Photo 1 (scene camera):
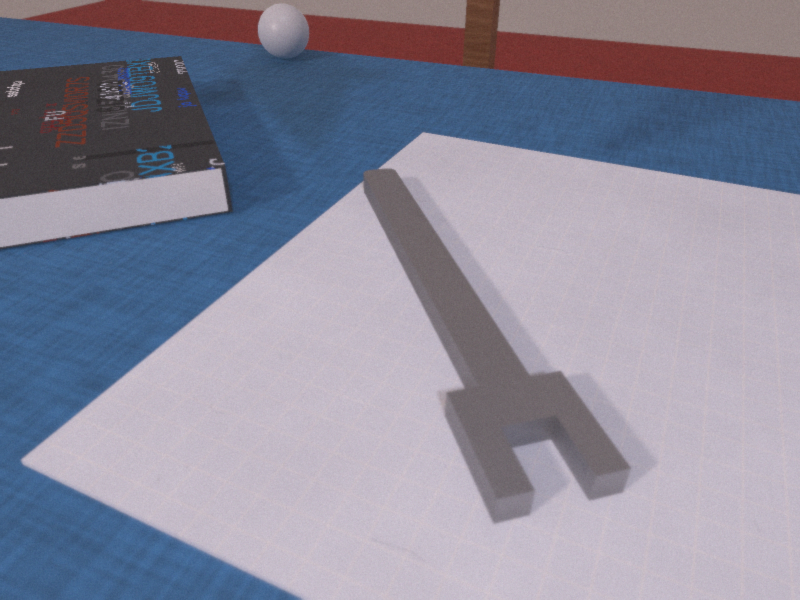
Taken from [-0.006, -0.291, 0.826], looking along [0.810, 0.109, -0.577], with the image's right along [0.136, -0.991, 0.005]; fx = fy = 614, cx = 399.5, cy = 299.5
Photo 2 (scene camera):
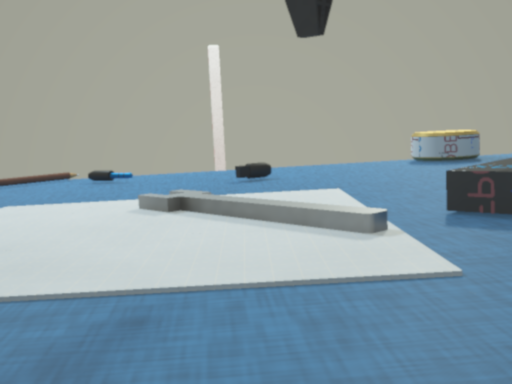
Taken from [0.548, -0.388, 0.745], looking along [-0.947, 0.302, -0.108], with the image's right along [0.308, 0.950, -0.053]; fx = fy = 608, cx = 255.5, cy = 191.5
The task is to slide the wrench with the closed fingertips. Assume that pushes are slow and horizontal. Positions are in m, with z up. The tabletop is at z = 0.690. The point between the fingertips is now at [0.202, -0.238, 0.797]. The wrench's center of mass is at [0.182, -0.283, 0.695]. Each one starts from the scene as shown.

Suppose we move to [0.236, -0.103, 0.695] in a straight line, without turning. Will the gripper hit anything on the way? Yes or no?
Yes

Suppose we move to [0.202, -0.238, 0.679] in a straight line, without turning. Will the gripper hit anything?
Yes.

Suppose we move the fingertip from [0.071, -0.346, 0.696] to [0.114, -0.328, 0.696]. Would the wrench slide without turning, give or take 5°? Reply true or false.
true

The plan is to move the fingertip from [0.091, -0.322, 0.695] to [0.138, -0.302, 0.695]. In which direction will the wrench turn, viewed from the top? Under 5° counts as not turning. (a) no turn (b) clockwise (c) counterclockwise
a

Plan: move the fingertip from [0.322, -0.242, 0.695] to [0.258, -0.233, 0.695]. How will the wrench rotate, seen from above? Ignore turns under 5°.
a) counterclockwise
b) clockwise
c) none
a

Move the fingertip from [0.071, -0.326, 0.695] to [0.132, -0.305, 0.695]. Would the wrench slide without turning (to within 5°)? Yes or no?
Yes
